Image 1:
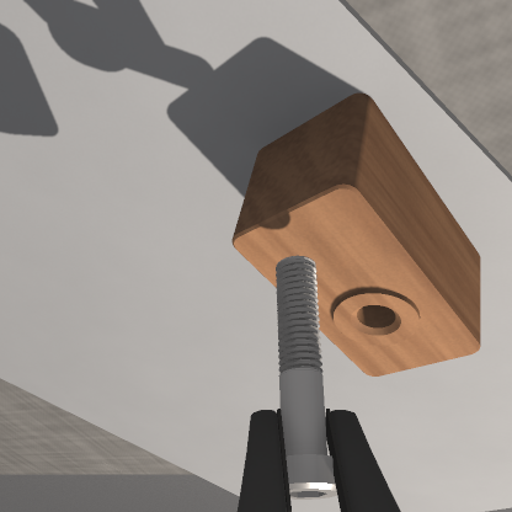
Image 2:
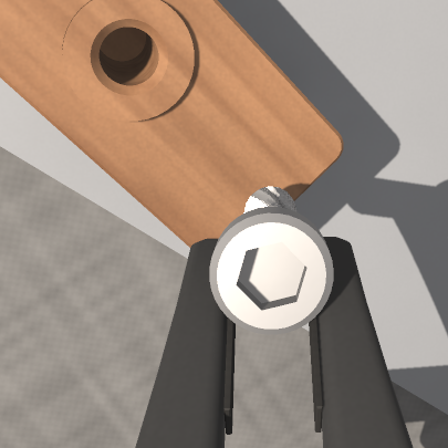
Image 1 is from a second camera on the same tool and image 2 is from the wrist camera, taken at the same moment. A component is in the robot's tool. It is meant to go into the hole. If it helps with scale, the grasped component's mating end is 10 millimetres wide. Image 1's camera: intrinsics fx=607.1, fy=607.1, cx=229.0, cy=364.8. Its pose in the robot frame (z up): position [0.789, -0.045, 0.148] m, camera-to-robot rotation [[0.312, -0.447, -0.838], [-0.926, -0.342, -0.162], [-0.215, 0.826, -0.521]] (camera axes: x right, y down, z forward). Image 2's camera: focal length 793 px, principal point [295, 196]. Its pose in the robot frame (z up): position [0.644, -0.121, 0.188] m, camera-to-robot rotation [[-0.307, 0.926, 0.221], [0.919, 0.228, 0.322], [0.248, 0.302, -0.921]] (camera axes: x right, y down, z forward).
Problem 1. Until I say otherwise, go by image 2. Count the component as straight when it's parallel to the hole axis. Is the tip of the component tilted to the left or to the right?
The tip is tilted to the right.
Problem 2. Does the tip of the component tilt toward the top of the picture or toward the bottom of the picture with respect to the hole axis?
down
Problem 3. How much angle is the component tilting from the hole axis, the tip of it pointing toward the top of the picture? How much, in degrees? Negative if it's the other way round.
-10.7
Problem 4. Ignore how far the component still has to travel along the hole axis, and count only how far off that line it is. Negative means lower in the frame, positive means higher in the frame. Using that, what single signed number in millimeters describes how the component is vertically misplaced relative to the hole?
-28.7 mm
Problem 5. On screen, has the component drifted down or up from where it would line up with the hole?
Down
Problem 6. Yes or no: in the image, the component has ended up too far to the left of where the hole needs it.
No
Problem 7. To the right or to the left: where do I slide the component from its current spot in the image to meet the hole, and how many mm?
To the left, 24.2 mm
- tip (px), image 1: [295, 265]
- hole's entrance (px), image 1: [375, 320]
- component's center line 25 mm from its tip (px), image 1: [300, 361]
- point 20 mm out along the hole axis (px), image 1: [368, 379]
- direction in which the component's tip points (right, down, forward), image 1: [0.00, -0.93, 0.37]
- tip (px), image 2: [270, 211]
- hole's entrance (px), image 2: [129, 57]
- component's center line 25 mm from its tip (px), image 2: [271, 234]
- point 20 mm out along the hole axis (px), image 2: [136, 75]
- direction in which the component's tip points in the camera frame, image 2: [-0.03, -0.13, 0.99]
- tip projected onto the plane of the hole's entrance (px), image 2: [259, 195]
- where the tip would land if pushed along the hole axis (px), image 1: [302, 235]
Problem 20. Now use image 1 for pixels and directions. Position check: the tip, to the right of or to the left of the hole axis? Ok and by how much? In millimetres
left, 22.6 mm
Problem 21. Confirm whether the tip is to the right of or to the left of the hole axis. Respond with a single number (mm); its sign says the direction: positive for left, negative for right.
22.6
